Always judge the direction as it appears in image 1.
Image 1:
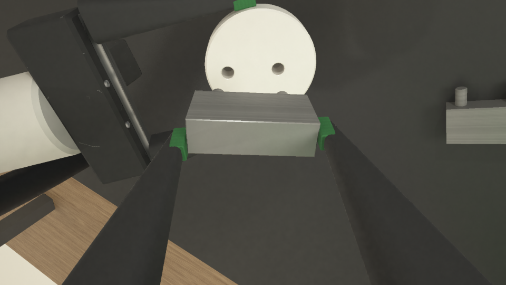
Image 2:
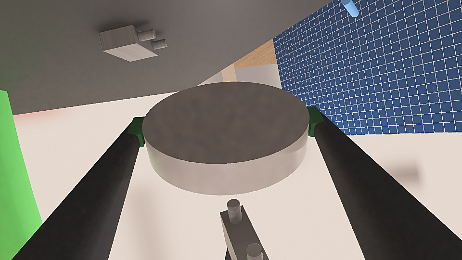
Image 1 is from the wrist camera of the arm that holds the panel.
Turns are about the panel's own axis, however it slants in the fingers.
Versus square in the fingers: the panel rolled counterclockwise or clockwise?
Clockwise
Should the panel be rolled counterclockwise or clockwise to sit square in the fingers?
Counterclockwise
